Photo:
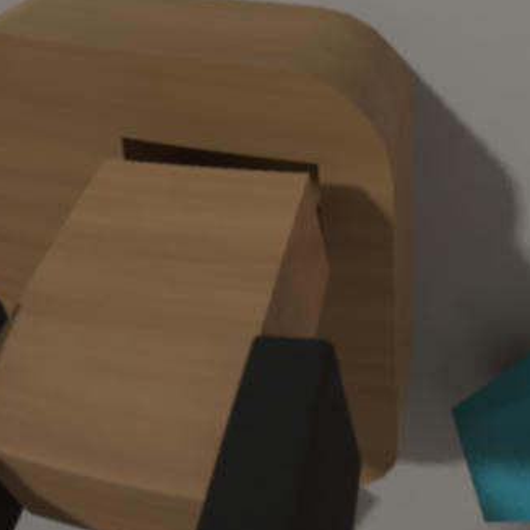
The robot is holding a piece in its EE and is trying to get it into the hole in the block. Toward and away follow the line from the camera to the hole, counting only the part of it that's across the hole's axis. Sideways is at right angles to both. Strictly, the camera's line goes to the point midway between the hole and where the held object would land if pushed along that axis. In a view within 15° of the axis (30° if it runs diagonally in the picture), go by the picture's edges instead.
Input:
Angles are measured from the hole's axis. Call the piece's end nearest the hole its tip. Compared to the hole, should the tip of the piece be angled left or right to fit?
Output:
Right.
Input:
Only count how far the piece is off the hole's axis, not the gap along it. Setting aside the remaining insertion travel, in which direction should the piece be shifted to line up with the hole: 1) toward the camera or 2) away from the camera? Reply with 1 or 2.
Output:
2
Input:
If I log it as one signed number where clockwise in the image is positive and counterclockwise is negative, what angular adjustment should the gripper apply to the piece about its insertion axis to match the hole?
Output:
4.5°
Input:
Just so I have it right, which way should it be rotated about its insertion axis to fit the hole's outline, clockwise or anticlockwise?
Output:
Clockwise
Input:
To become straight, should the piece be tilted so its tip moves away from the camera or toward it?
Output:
It should be tilted so its tip moves away from the camera.
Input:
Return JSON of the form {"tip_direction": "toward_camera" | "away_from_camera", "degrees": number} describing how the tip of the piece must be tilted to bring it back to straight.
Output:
{"tip_direction": "away_from_camera", "degrees": 6.9}
